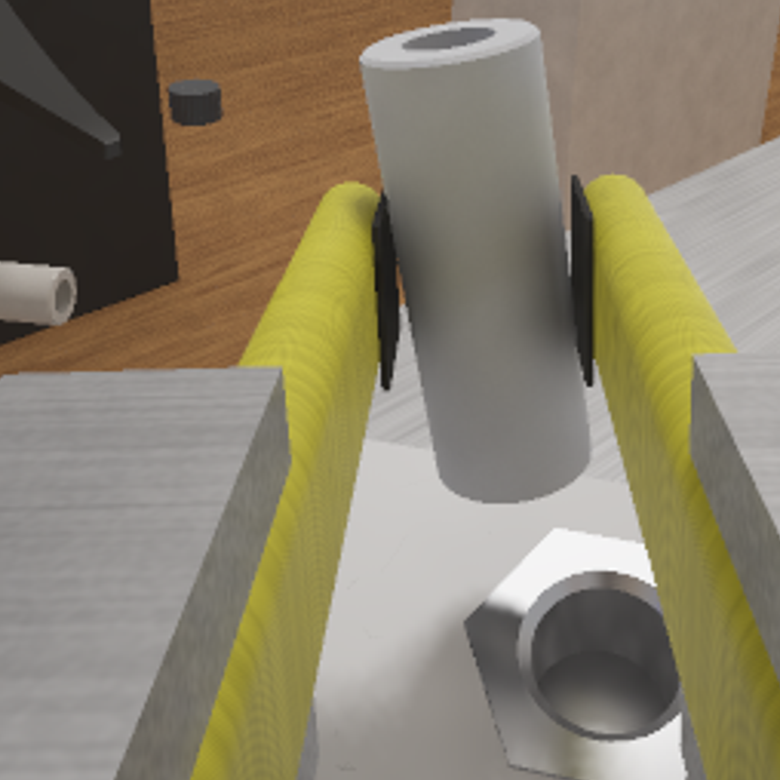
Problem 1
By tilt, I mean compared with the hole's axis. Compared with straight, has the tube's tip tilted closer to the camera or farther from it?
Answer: Closer to the camera.
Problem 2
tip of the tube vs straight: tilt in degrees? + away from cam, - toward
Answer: -20°
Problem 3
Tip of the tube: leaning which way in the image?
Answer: Right
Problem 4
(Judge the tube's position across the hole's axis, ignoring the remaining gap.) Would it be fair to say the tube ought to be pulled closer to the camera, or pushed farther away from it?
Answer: pulled
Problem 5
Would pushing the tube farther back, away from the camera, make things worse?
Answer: Yes
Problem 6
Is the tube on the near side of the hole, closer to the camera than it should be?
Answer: No
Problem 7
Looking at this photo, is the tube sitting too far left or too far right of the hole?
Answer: It's sitting too far left.
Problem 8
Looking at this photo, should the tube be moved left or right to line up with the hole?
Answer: It should be moved right.
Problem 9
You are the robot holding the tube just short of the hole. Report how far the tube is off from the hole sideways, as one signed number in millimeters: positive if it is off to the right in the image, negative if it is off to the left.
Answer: -15 mm
